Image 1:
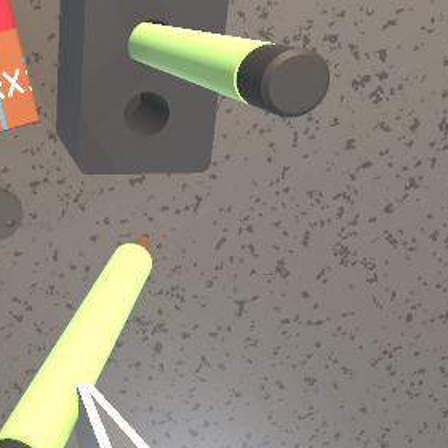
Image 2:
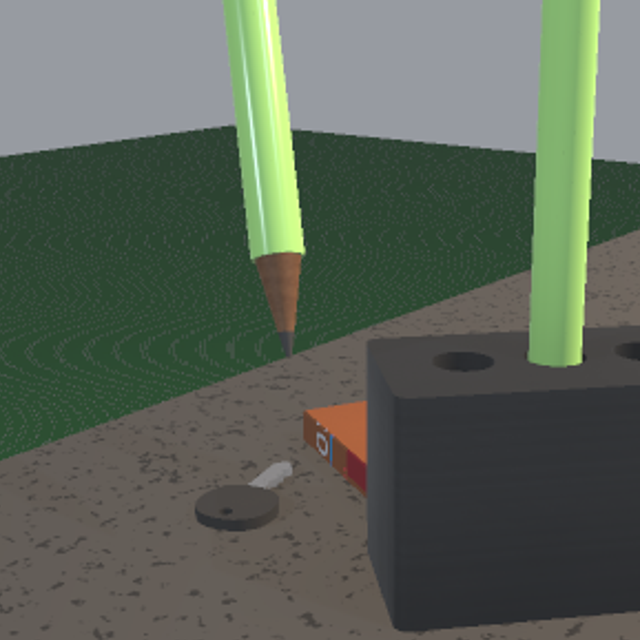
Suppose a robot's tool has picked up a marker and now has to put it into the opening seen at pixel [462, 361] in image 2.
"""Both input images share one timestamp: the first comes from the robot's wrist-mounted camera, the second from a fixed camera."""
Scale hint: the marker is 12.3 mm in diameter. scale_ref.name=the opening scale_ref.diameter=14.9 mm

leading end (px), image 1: (146, 235)
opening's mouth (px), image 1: (146, 114)
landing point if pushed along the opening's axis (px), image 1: (143, 231)
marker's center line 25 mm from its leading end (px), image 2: (276, 248)
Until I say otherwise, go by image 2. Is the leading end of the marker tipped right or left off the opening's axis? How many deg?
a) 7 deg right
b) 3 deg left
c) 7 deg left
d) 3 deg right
a
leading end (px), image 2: (289, 357)
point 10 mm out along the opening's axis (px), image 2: (463, 320)
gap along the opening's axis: 4.0 mm
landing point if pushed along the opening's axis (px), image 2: (289, 373)
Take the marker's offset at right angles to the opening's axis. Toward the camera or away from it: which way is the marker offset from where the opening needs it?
Toward
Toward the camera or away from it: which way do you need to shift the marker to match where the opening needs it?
Away
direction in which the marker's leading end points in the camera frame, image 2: [0.12, 0.98, -0.13]
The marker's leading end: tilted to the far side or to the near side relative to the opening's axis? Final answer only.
near side
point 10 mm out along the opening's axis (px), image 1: (154, 120)
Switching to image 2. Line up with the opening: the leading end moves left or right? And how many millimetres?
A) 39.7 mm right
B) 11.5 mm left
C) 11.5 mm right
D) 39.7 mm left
A
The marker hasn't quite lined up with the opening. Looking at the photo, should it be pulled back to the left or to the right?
It should be pulled back to the right.
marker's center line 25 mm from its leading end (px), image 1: (130, 264)
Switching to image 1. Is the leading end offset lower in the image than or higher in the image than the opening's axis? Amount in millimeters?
40.6 mm lower
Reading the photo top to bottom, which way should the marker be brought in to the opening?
Toward the top
